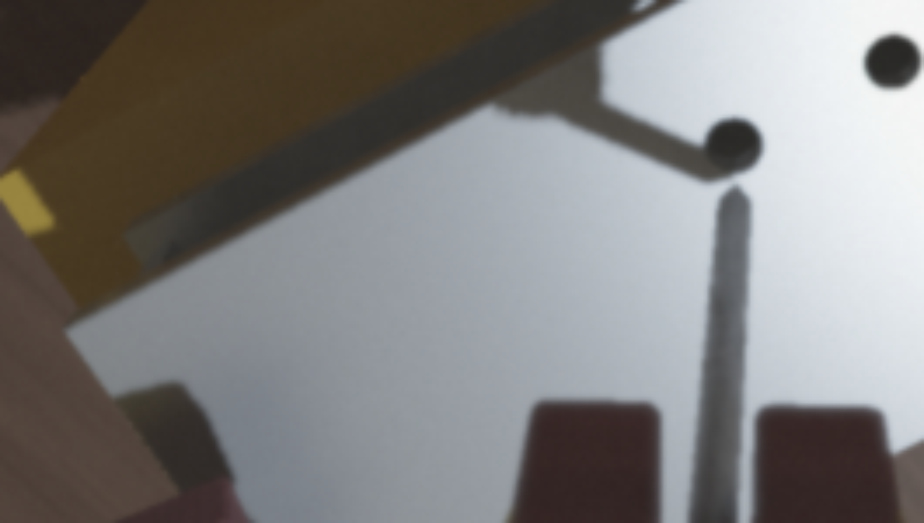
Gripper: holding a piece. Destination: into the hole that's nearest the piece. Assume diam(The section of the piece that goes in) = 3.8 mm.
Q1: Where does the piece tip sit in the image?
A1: (736, 184)
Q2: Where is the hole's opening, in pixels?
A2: (733, 146)
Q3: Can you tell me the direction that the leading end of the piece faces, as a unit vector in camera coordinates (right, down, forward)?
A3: [0.04, -0.33, 0.94]
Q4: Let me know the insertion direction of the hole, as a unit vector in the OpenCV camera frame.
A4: [-0.05, -0.29, 0.96]
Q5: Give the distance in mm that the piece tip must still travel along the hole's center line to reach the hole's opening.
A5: 1.3 mm
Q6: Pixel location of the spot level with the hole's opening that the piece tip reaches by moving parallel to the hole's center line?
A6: (735, 180)
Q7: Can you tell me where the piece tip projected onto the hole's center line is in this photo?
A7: (734, 150)
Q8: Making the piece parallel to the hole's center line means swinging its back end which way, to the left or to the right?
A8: Right
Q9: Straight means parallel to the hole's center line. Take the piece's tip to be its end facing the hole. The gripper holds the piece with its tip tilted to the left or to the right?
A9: The tip is tilted to the right.
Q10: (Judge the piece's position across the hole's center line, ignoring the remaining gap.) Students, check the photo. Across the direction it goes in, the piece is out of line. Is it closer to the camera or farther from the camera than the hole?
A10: Farther
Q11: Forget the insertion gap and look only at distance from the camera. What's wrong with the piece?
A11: Too far from the camera.
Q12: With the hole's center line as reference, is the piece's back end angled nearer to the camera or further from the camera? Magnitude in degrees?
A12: Further, 2 degrees
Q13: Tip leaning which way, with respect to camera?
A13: Toward the camera.
